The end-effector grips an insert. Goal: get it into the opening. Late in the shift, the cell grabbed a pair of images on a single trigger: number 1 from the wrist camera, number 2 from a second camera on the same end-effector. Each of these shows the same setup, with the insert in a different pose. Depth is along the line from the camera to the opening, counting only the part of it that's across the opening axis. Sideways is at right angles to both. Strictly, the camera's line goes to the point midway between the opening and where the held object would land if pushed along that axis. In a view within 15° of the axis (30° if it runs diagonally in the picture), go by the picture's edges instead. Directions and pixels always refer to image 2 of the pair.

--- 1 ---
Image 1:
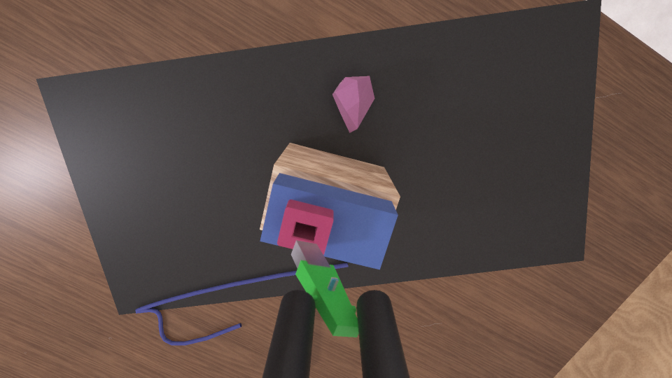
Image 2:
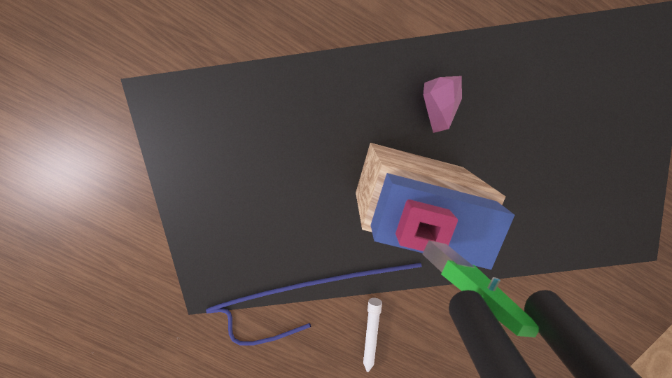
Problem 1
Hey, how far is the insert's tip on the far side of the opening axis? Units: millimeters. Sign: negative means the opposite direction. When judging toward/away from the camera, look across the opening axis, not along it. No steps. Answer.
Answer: 3

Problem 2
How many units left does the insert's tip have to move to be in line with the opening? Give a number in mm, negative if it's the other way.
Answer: -2

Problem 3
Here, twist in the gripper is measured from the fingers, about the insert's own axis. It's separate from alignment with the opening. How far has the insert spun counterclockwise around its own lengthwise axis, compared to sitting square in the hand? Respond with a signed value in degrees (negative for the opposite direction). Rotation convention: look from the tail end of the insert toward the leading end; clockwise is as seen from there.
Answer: -22

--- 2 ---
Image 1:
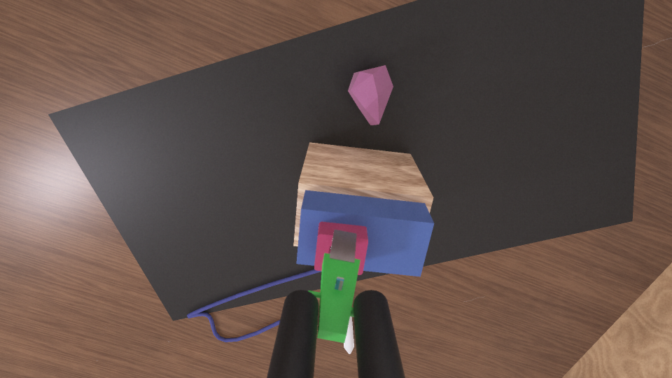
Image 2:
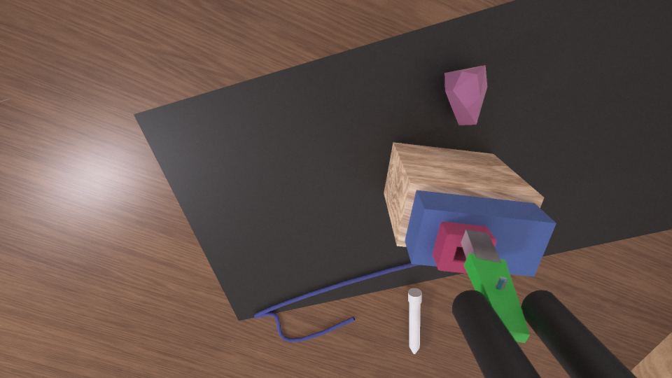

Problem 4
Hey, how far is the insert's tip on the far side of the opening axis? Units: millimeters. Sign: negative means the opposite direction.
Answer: -8

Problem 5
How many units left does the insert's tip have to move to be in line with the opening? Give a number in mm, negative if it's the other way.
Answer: 7

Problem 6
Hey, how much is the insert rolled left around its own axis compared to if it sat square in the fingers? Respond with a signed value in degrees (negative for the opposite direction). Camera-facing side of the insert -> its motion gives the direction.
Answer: -9

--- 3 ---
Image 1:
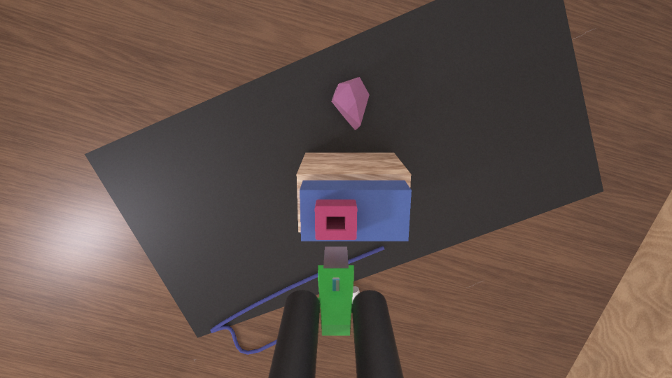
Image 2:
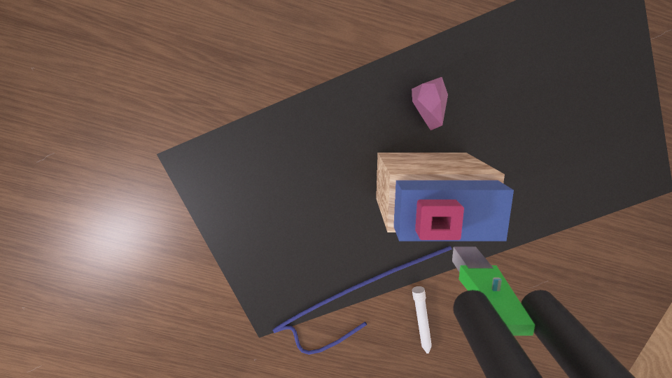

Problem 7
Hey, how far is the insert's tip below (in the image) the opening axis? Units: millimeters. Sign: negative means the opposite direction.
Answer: 0

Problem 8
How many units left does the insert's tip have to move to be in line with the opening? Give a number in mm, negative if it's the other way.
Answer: 0

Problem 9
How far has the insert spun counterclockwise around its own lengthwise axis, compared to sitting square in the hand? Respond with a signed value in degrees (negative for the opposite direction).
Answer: 0

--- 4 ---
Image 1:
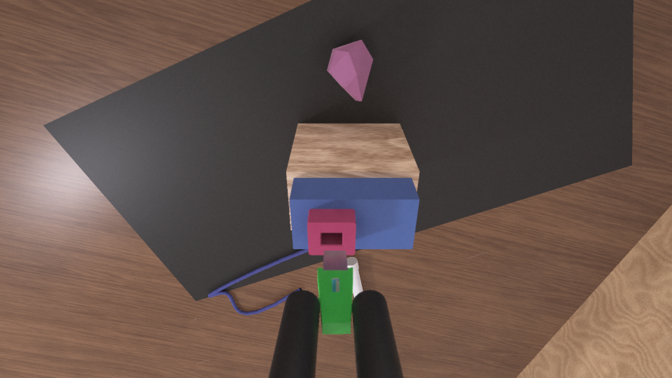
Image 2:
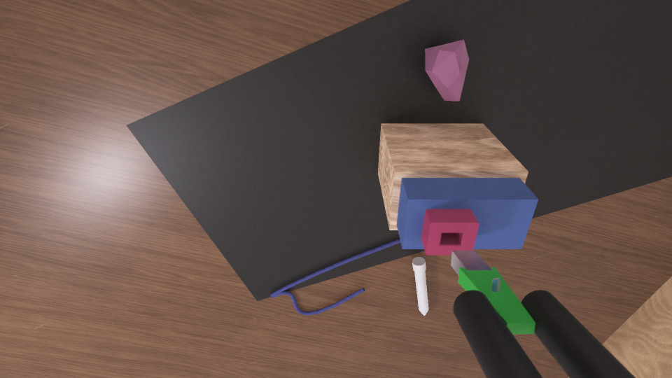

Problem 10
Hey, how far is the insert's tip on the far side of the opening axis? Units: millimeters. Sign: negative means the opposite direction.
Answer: 2

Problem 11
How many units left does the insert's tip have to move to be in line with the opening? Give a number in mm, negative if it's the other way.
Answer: 1

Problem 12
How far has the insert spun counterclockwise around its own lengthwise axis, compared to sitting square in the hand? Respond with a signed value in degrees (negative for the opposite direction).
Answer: 0
